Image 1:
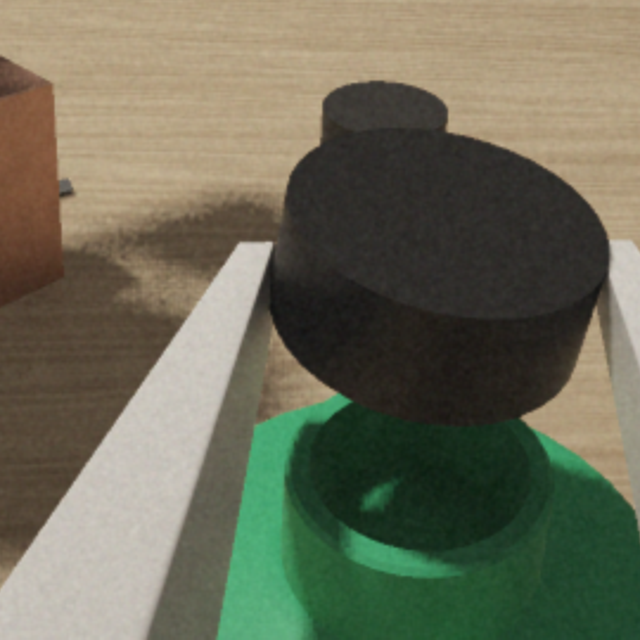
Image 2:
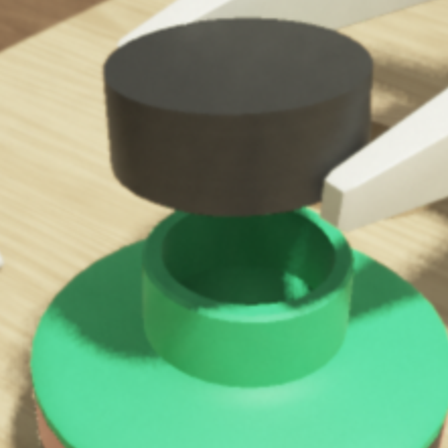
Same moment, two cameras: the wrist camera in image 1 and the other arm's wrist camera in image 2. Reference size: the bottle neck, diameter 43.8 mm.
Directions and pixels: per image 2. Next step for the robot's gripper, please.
Tilt the held cap's top 4 degrees right and 6 degrees towards the camera, pivoting on its lower end. Shift the held cap 2.4 mm right and 4.7 mm away from the camera. Then push it straight on.
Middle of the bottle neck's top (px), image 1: [420, 462]
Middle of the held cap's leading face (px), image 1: [425, 312]
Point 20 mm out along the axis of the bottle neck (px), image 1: [431, 363]
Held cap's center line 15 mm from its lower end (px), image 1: [444, 234]
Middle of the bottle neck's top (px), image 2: [248, 250]
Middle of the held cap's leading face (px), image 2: [240, 155]
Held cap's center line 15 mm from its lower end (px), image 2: [238, 81]
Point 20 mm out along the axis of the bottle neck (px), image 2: [252, 167]
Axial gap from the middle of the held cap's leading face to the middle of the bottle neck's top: 25.7 mm
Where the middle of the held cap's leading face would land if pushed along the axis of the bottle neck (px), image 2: [236, 264]
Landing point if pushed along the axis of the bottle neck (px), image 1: [412, 439]
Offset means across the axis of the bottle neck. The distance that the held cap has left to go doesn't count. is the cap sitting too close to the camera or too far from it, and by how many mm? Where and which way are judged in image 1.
too far from the camera, 5.0 mm
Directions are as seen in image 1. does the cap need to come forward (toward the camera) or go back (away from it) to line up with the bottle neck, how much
forward, 5.0 mm
